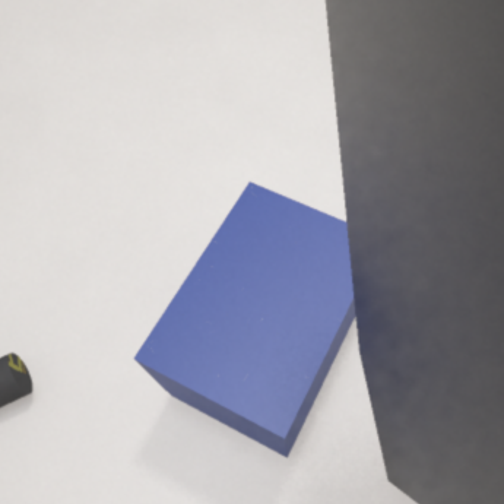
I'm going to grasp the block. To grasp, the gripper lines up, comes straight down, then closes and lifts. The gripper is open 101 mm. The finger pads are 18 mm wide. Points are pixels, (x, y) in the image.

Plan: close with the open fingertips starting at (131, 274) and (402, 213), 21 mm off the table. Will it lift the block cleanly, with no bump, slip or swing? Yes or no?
No
